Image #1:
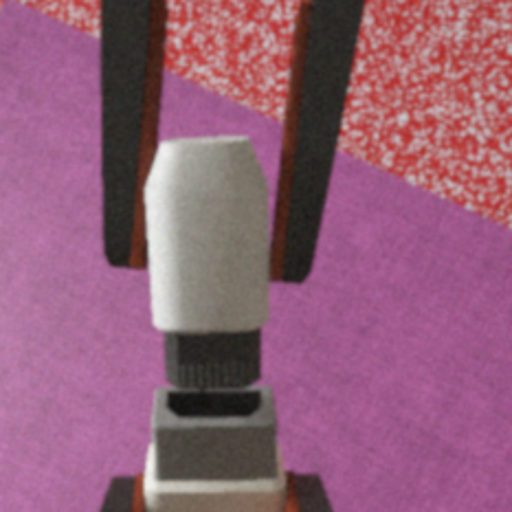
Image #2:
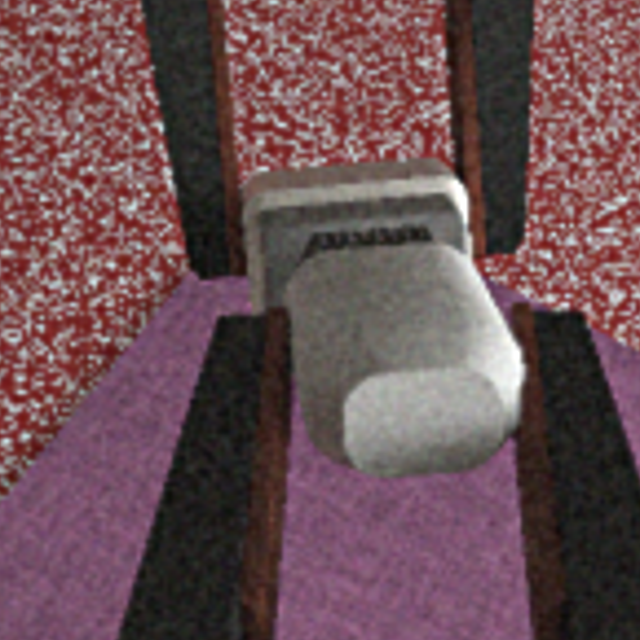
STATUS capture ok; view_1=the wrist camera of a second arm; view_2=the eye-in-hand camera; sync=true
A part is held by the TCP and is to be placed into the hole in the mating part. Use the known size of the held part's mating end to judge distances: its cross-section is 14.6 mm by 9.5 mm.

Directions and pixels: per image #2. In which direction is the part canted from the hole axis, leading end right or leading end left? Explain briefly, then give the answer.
Leading end at (371, 277)
30 mm back along its center line: (415, 399)
If it were straight, that would be at (405, 365)
The difference has a component of 10.6 px right
At about 13.13 px/mm, that's 10.6 / 13.13 = 0.8 mm
Its rear end leans asin(0.8 / 30) = 2° that way, so its leading end points left
So: Left
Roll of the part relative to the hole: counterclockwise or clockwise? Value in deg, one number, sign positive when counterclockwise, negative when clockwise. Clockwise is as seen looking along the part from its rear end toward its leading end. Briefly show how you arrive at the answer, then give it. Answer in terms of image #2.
Across its leading end, its midline runs from (292, 283) to (450, 271)
Matched to the hole, that would run from (292, 284) to (450, 270)
So it's rolled about 1° clockwise
So: -1
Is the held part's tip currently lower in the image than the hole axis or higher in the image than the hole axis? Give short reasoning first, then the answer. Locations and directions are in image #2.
Leading end at (371, 277), hole at (368, 293)
Gap along the axis ≈ 5.5 mm
Pushed straight in, it lands at (366, 264)
Its miss has a component of 28.9 px toward the top of the picture
Scale that way ≈ 10.25 px/mm
Offset = 28.9 / 10.25 = 2.8 mm
So: Higher
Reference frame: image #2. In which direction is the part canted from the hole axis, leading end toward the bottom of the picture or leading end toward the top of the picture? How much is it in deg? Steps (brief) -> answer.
Leading end at (371, 277)
30 mm back along its center line: (415, 399)
If it were straight, that would be at (405, 365)
The difference has a component of 34.6 px toward the bottom of the picture
At about 12.56 px/mm, that's 34.6 / 12.56 = 2.8 mm
Its rear end leans asin(2.8 / 30) = 5° that way, so its leading end points toward the top of the picture
So: 5° up
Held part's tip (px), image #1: (213, 379)
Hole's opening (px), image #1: (214, 403)
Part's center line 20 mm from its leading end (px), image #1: (209, 247)
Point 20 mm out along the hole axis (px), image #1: (212, 281)
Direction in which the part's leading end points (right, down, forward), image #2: [-0.06, -0.34, 0.94]
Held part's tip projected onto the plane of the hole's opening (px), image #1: (214, 411)
